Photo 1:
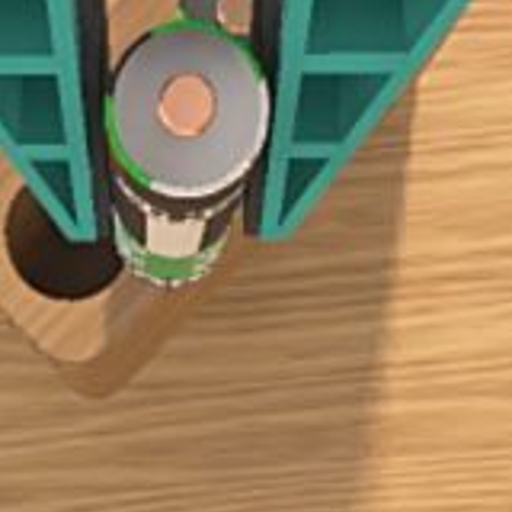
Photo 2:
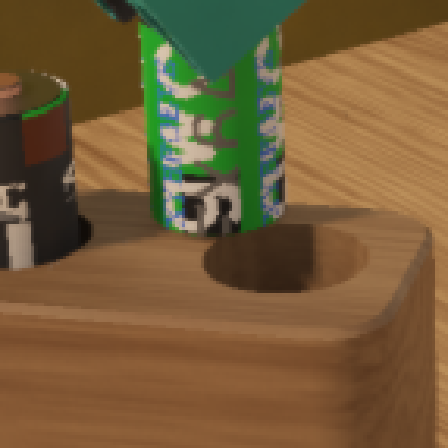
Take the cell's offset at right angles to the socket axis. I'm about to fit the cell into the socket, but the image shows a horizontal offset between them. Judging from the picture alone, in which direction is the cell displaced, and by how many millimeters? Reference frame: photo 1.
Right, 13 mm.

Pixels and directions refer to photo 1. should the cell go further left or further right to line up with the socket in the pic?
further left
